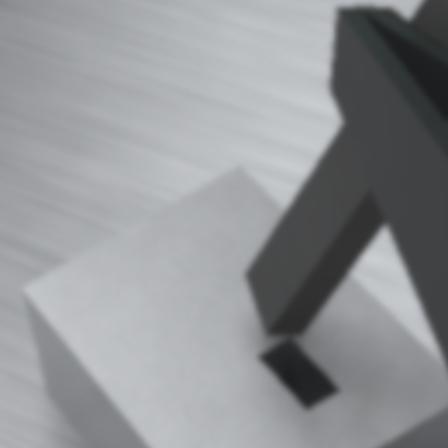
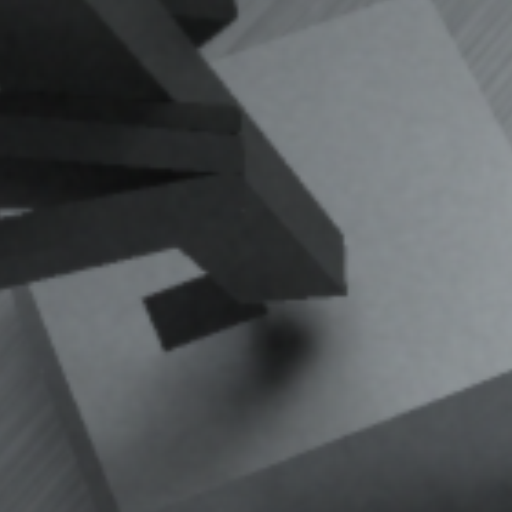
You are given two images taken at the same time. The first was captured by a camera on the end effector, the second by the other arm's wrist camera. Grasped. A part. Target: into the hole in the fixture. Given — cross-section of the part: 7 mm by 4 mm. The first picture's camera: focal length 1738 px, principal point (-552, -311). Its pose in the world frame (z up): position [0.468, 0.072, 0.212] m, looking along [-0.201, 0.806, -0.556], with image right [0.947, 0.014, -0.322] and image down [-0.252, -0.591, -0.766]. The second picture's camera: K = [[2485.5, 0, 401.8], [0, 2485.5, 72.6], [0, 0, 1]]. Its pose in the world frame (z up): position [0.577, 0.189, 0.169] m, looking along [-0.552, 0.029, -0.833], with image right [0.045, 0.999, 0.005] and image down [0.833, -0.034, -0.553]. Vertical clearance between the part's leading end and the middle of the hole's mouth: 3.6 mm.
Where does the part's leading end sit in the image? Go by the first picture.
(272, 305)

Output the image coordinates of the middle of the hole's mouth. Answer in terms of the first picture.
(298, 373)

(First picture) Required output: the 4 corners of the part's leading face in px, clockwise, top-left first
(243, 275), (279, 275), (301, 336), (264, 337)

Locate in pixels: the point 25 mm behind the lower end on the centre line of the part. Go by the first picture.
(351, 191)

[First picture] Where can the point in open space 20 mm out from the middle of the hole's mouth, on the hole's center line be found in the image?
(288, 264)

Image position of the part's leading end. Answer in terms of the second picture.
(293, 271)

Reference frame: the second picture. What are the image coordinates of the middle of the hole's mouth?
(205, 305)

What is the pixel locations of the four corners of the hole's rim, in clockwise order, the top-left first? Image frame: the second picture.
(140, 298), (244, 259), (269, 312), (164, 352)

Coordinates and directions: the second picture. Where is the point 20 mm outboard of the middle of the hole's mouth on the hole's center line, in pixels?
(184, 146)

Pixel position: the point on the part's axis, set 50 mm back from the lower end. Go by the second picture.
(97, 63)

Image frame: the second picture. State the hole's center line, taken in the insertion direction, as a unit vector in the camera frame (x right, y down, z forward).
[-0.01, 0.55, 0.83]

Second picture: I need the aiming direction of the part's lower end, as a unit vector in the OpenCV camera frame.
[0.14, 0.27, 0.95]

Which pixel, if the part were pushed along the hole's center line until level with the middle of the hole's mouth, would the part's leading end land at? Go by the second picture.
(295, 297)

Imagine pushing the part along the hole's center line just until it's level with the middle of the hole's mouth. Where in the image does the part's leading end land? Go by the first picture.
(274, 324)

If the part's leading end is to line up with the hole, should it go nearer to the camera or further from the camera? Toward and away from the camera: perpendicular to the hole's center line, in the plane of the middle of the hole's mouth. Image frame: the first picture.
nearer

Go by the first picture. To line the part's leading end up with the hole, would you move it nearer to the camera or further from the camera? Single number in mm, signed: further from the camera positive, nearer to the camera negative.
-5.7

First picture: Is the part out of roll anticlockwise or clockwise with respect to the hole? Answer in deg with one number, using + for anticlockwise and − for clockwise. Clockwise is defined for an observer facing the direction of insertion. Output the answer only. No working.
-22

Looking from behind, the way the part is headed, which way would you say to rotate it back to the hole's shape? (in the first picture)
Counterclockwise.

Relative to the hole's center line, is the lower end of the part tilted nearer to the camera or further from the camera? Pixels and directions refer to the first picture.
further

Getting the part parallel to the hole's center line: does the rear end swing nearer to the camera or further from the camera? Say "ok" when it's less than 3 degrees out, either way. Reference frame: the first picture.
further

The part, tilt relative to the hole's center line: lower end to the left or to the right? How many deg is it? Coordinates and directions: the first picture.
left, 19 degrees
